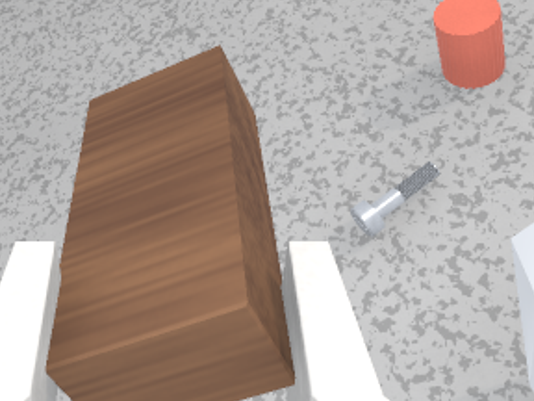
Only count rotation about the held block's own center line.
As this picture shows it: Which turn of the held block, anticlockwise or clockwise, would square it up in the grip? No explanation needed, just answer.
clockwise
